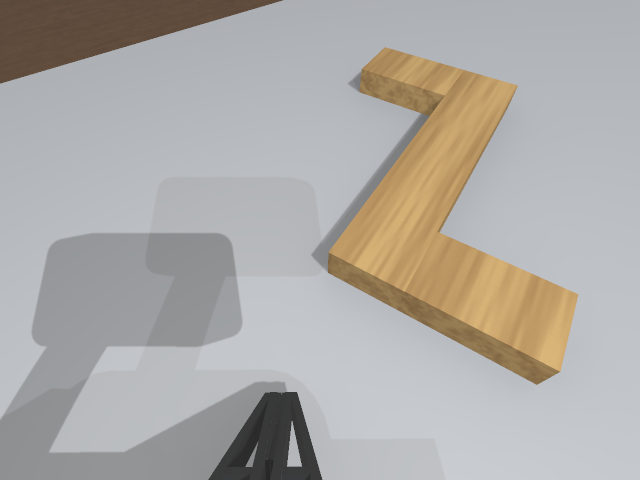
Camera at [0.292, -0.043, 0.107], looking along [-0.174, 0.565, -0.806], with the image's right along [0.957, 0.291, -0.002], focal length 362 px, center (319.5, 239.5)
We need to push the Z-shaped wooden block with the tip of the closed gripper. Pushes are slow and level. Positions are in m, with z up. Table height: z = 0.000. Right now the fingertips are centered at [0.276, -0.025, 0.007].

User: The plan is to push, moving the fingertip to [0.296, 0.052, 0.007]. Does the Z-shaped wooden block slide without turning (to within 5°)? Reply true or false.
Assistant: true

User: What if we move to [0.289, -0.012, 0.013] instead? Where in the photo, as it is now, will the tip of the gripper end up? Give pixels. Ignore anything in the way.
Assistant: [345, 360]
